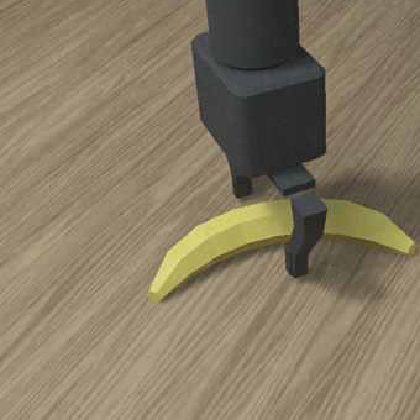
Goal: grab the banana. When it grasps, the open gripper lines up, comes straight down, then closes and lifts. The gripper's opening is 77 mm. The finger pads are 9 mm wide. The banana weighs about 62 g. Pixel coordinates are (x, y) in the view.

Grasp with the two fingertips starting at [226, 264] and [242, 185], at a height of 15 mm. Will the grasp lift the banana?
No
